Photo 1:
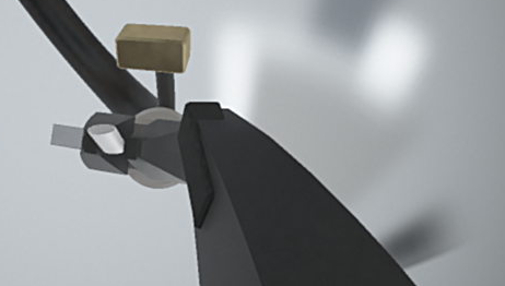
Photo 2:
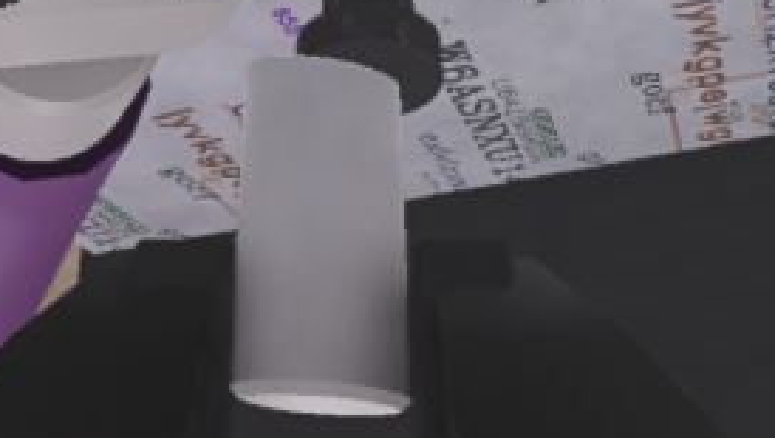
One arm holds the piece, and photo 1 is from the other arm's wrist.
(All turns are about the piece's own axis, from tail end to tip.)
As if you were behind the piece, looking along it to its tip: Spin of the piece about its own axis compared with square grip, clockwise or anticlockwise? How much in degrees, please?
Clockwise, 13°

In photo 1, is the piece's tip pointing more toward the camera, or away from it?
Toward

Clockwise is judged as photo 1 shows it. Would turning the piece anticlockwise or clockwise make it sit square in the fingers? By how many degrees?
Clockwise, 13°

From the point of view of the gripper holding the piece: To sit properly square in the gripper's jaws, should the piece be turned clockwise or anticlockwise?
Anticlockwise
